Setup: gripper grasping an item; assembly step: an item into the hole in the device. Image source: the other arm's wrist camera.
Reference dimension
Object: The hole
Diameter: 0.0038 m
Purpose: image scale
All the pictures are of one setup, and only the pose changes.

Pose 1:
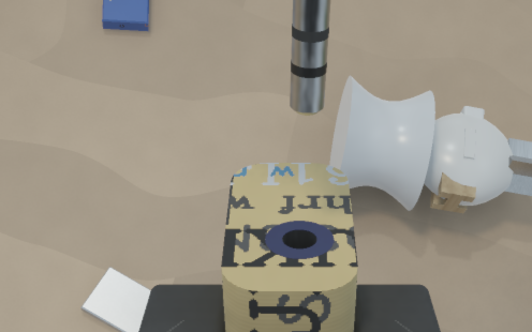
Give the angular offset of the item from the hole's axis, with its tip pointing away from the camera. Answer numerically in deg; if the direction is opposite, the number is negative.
2.4
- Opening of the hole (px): [299, 239]

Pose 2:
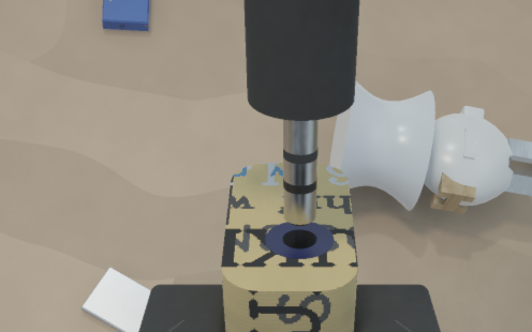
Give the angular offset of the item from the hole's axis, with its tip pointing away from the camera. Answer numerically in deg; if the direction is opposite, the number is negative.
0.0
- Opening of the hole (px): [299, 239]

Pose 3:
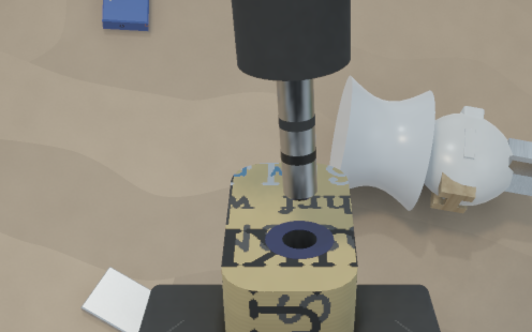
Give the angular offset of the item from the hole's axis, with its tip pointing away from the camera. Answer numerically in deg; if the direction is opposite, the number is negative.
-1.7
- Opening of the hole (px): [299, 239]

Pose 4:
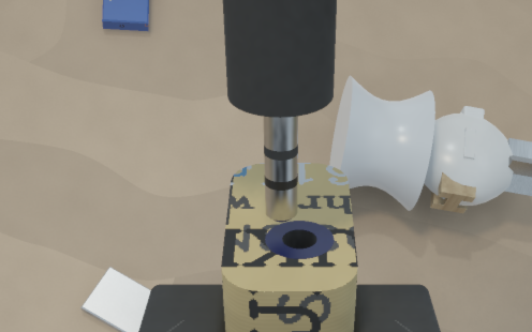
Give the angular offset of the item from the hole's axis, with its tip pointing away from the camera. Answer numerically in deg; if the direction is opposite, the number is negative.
0.0
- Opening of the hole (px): [299, 239]

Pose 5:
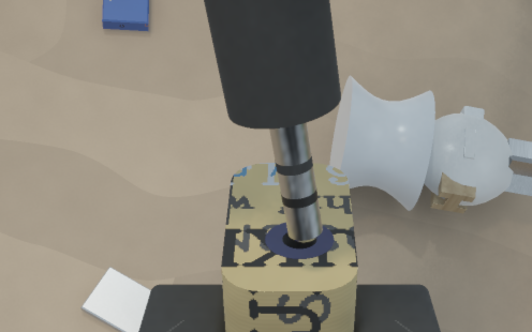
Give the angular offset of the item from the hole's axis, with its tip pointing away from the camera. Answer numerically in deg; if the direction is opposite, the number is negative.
-2.4
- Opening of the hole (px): [299, 239]

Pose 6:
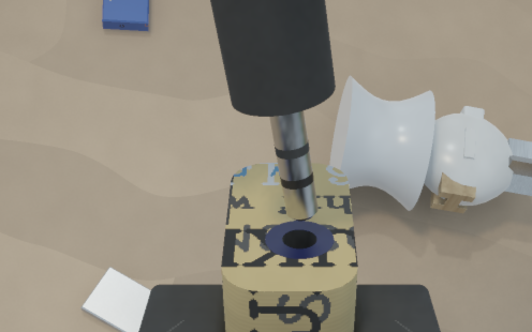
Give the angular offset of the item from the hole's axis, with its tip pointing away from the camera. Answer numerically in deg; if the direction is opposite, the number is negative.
-1.2
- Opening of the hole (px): [299, 239]

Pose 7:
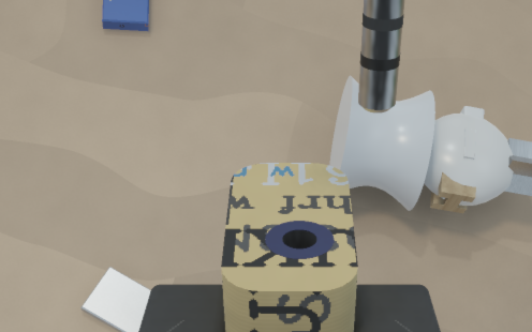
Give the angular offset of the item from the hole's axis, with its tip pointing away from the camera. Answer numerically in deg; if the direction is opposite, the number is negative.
0.0
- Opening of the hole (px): [299, 239]
